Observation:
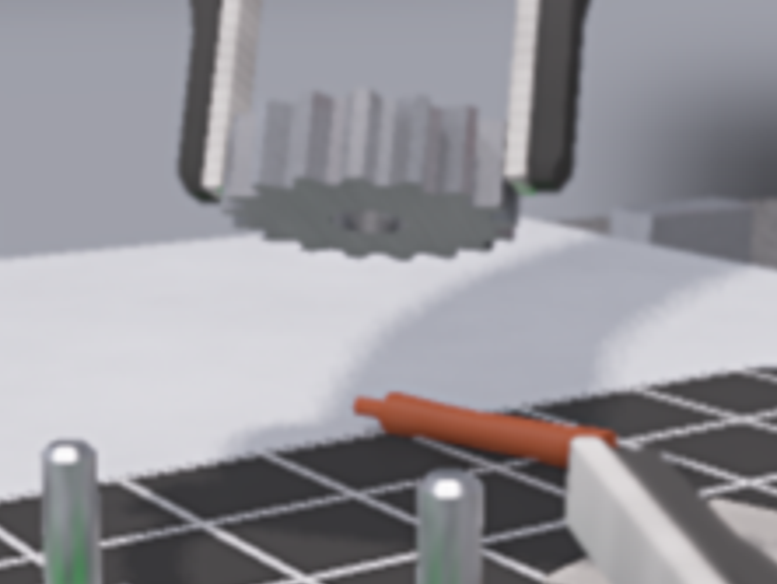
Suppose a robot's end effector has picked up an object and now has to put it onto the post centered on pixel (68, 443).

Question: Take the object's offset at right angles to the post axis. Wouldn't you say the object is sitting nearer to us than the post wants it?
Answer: Yes

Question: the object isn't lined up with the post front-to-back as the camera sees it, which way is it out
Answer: forward, toward the camera

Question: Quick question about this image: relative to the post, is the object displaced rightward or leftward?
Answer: It's displaced rightward.

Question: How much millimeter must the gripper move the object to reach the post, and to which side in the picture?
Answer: 32.5 mm to the left

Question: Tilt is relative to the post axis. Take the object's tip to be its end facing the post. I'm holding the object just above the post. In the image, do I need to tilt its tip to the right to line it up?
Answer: Yes

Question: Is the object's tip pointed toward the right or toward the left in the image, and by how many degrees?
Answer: Toward the left, 7°

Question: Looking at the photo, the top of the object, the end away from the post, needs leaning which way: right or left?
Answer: left

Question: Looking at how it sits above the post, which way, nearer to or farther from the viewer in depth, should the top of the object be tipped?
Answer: Toward the viewer
